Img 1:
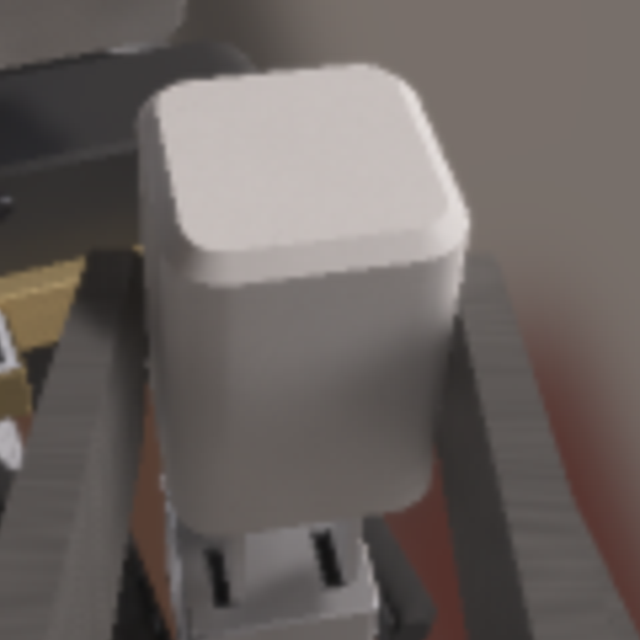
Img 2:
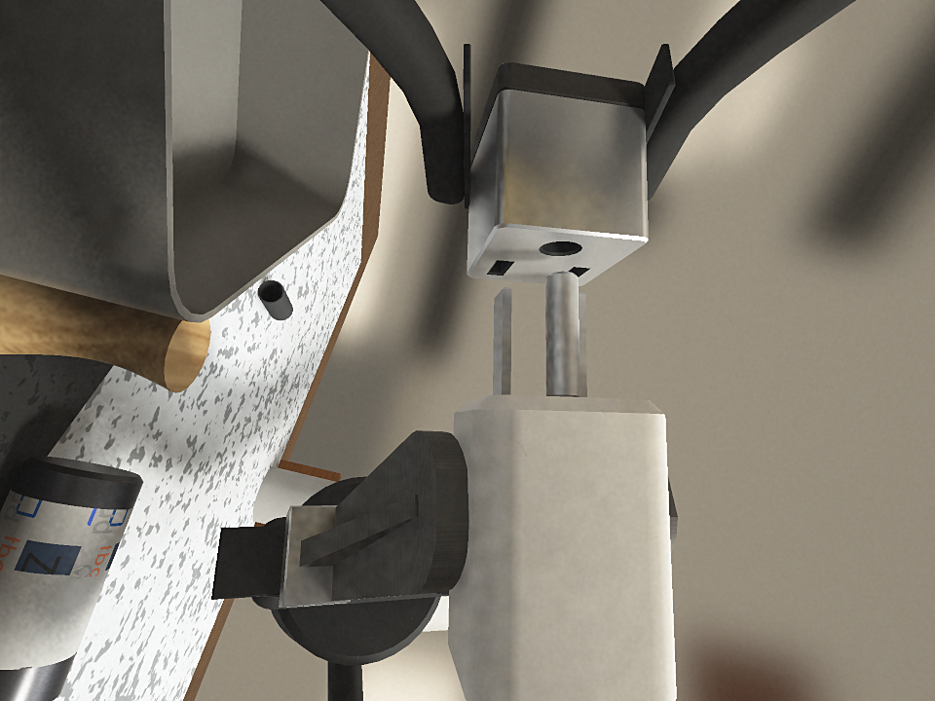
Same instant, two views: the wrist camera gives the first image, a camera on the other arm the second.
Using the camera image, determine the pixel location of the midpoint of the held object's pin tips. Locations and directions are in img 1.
(280, 529)

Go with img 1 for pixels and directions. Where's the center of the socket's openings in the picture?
(266, 529)

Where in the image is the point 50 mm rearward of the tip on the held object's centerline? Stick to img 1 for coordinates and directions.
(294, 212)

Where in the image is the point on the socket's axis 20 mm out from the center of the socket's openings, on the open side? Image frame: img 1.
(269, 422)

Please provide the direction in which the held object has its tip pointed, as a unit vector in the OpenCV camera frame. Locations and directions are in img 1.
[-0.02, 0.80, 0.60]

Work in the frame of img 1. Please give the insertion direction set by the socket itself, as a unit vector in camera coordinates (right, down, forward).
[-0.02, 0.79, 0.61]

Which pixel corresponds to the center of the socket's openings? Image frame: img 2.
(547, 261)

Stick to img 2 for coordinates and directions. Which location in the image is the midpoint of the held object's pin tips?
(548, 286)

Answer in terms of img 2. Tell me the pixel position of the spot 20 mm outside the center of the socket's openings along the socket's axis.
(546, 389)

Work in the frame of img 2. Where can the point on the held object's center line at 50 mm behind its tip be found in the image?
(549, 619)

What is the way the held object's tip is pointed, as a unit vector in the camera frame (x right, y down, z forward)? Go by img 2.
[0.02, -0.99, 0.16]

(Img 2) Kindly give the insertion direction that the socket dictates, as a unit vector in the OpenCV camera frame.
[0.03, -0.99, 0.15]

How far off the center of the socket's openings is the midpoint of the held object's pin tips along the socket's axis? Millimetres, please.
3.2 mm

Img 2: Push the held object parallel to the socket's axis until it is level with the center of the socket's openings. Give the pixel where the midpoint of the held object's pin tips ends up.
(548, 267)

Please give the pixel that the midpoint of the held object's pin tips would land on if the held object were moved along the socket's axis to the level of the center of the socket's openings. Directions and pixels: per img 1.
(279, 545)

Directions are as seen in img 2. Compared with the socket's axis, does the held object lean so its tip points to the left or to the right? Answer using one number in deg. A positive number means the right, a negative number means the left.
-1

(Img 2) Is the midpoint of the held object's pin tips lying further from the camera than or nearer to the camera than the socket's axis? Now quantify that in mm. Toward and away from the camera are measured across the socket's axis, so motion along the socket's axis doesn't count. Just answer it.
further, 2.6 mm

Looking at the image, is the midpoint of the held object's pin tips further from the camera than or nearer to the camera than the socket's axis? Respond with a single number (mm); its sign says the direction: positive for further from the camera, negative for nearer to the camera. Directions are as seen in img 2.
2.6

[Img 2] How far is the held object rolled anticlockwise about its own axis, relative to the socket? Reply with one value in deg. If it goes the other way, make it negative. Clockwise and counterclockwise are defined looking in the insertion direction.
0
